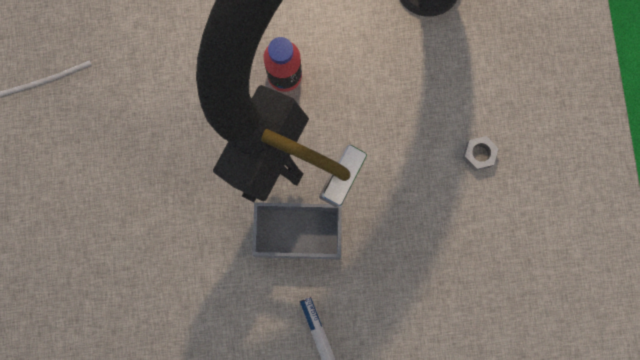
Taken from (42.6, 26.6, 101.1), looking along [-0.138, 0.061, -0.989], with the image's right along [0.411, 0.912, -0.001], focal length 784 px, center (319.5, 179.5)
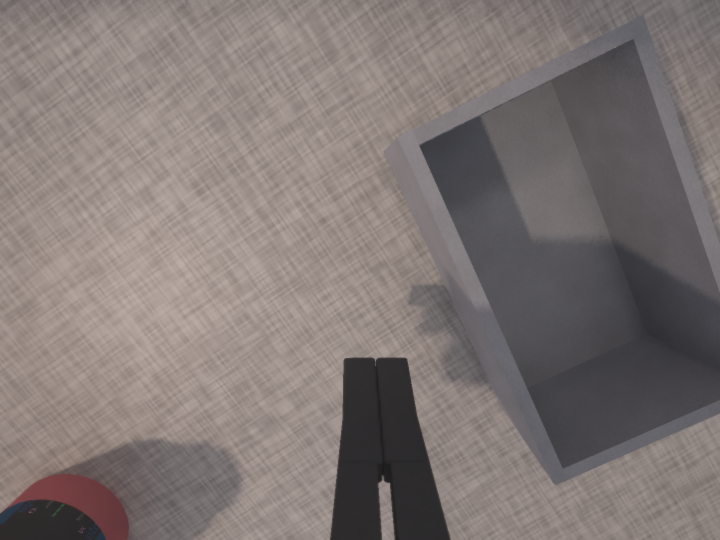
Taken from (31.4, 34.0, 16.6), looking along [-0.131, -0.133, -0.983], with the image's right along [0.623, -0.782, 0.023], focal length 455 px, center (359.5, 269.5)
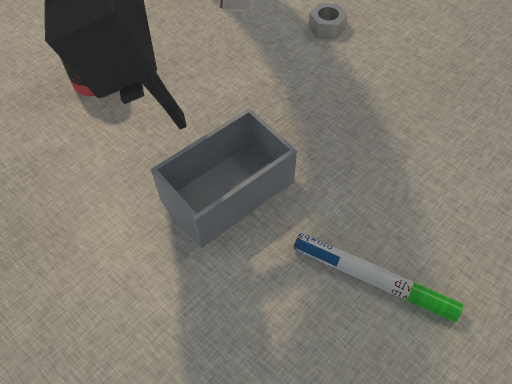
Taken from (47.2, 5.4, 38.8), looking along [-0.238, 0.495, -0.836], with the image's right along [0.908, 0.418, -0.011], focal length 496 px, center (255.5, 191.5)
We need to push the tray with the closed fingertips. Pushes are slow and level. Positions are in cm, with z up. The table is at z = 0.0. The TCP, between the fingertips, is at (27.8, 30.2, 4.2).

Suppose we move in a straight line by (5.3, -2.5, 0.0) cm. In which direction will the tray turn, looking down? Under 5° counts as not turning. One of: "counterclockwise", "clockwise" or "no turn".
no turn

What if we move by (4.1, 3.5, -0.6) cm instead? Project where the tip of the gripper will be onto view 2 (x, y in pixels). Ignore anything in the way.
(369, 177)

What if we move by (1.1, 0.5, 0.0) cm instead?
(386, 328)

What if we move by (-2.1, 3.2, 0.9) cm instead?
(233, 370)
